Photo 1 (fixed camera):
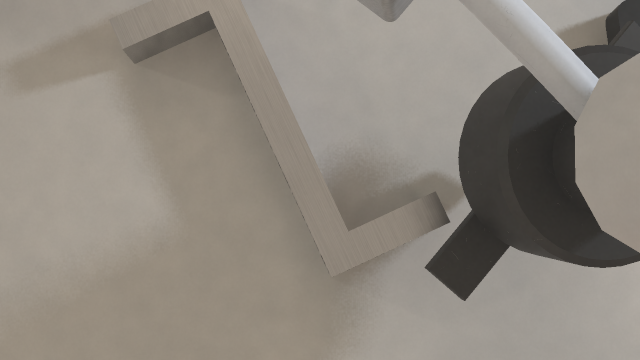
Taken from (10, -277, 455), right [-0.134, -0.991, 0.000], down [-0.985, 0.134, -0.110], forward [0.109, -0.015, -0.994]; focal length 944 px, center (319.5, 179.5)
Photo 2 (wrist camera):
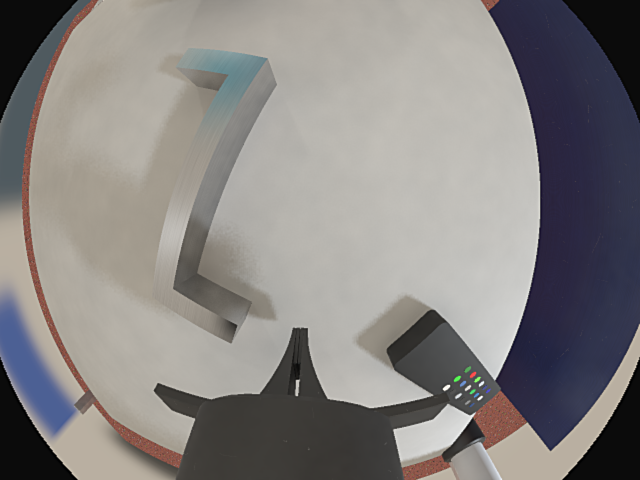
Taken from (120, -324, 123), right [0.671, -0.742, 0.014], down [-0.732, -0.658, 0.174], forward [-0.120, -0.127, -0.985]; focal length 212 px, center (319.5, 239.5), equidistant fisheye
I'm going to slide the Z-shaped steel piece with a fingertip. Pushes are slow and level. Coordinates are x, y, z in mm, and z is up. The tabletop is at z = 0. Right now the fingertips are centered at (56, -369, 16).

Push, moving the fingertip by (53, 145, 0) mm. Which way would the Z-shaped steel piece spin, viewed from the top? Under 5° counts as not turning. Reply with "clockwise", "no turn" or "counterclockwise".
counterclockwise

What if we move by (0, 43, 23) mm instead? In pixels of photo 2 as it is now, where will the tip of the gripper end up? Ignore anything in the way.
(229, 311)

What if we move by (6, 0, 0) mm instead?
(307, 330)
